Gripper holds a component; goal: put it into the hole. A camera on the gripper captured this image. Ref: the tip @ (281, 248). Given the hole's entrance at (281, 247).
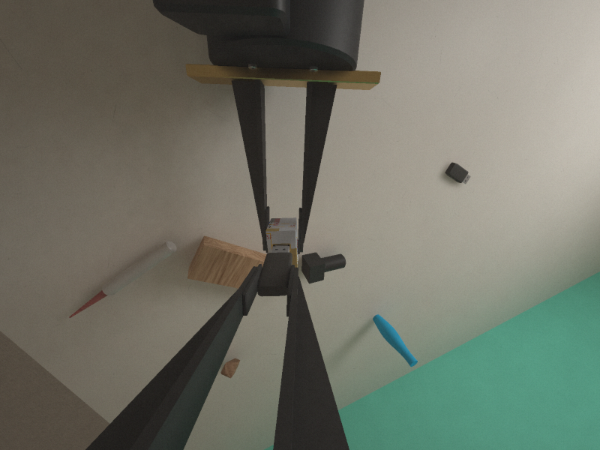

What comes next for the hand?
It's lined up and straight, so guide it straight in.

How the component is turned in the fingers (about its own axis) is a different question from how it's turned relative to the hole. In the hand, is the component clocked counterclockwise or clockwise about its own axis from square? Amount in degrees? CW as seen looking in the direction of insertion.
Counterclockwise, 3 deg

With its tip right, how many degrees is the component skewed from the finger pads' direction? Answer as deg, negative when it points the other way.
0

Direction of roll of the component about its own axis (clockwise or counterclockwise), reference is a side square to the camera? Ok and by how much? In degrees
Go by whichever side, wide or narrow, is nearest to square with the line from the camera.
Counterclockwise, 14 deg
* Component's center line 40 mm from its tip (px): (274, 281)
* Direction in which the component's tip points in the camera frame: [0.01, -0.35, 0.94]
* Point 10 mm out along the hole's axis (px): (280, 254)
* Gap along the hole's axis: 1.8 mm
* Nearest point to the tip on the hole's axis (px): (281, 248)
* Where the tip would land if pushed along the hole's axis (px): (281, 247)
